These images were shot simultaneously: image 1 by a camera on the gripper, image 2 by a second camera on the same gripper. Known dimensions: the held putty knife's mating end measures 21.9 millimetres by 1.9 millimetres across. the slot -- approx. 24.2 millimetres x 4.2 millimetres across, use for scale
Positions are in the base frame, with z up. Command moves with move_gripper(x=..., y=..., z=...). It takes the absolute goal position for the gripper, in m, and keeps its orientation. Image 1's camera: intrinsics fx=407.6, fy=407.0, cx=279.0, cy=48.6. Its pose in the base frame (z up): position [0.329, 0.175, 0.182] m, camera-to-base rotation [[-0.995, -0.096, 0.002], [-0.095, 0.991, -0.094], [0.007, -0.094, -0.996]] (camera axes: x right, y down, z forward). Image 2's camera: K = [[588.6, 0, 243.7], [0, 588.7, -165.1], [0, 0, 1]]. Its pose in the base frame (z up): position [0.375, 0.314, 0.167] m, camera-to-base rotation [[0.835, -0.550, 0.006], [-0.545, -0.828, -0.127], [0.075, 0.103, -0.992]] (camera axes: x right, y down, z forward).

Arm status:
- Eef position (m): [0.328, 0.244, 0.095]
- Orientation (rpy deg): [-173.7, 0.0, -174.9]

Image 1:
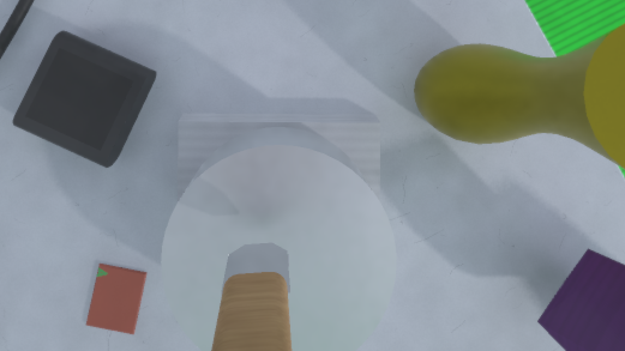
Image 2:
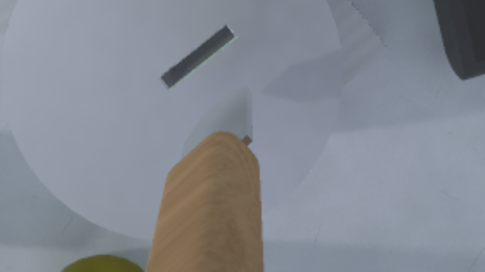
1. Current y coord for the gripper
0.244
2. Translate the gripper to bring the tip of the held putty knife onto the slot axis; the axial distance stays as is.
move_gripper(x=0.327, y=0.255, z=0.094)
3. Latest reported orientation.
[-173.7, 0.0, -174.9]
